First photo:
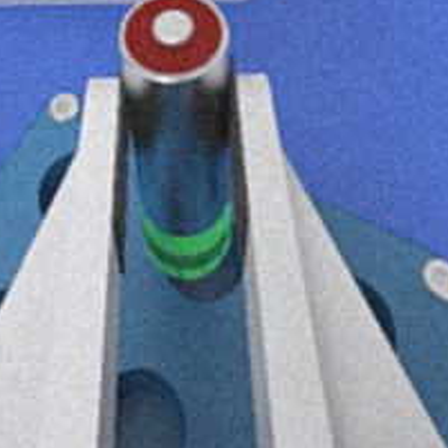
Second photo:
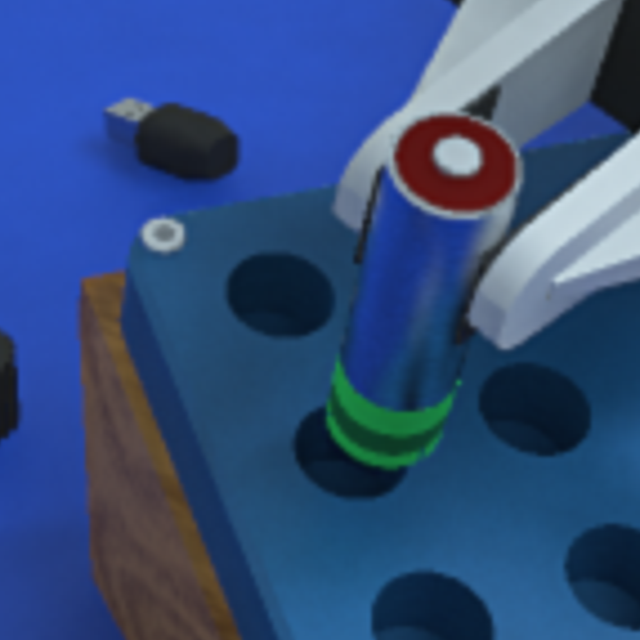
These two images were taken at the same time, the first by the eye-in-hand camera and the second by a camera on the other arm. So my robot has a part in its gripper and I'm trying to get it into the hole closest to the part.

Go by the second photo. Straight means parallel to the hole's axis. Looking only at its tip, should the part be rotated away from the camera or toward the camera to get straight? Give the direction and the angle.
Toward the camera, 5°
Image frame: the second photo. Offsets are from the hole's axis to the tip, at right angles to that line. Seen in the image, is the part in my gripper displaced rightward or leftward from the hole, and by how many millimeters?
Rightward, 3 mm
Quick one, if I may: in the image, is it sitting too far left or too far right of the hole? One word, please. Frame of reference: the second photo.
right
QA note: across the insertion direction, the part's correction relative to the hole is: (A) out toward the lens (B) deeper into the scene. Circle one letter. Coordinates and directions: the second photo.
B
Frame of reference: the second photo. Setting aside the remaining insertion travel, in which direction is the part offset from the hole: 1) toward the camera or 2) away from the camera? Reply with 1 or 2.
1
